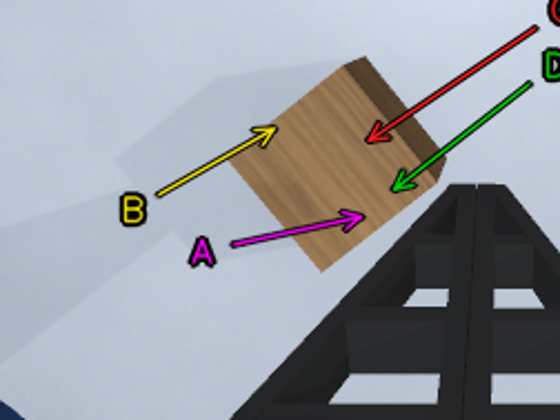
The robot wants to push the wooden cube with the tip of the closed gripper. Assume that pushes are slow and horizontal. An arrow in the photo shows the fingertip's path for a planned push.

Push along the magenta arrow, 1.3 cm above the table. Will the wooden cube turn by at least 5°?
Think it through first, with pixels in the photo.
The push goes from [233, 244] to [361, 216].
In the photo, it goes mostly right.
The center of mass is at [344, 157].
The push's line passes below the center of mass.
Pushing right, below the center of mass, turns it counterclockwise.
Answer: Yes
